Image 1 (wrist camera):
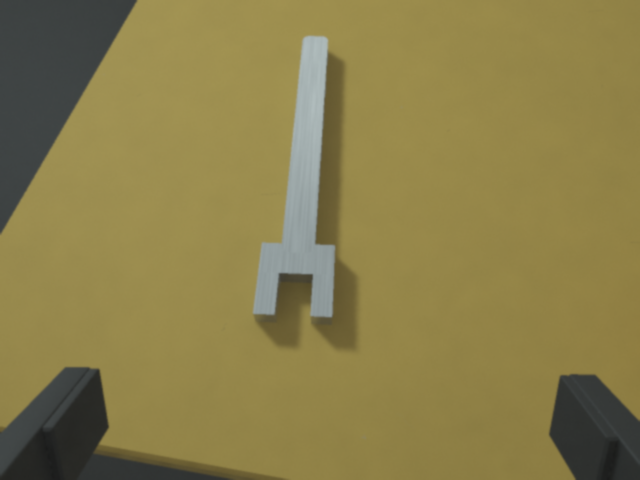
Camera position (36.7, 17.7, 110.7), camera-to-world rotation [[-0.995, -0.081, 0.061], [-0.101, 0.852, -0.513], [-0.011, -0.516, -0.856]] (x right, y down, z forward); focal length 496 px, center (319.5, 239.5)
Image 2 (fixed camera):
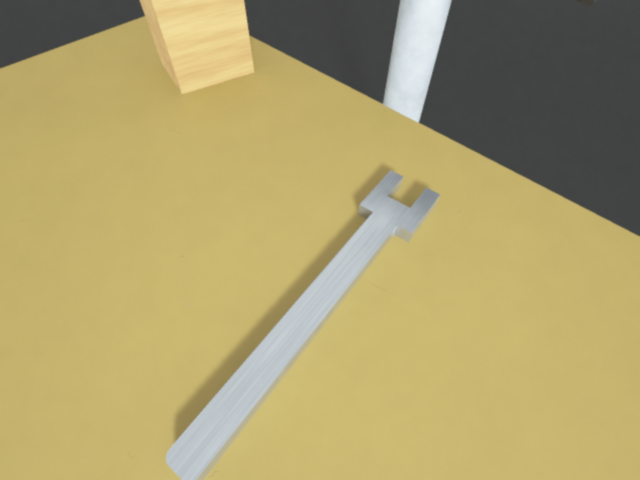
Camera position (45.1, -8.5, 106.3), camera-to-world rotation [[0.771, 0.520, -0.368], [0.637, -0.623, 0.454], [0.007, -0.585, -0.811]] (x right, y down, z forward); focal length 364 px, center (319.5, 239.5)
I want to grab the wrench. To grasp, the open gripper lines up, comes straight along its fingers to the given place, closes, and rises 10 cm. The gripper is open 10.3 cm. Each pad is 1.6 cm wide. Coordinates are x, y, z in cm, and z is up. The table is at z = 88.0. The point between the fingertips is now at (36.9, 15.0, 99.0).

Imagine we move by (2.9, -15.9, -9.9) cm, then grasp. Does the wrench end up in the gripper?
Yes.
